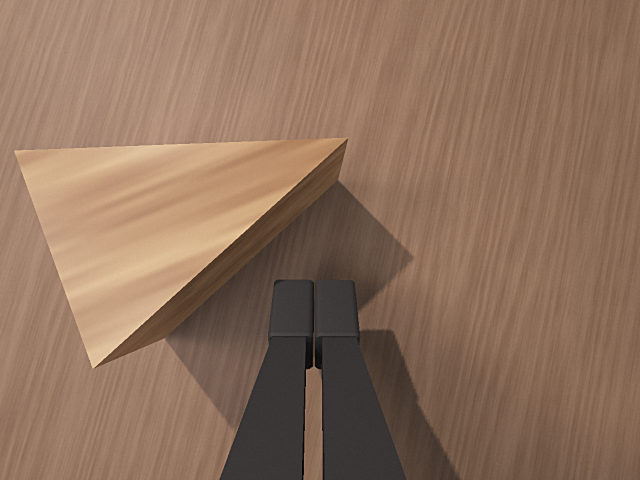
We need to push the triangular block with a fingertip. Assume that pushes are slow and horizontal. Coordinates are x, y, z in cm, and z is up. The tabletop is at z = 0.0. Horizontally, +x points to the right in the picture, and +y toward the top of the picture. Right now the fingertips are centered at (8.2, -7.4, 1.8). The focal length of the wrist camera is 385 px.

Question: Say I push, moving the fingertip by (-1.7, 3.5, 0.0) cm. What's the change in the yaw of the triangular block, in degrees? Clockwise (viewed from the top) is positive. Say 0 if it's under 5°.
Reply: -41

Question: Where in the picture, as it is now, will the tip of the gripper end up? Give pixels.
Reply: (251, 162)

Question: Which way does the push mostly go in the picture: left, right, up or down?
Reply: up

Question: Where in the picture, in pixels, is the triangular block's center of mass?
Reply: (183, 227)
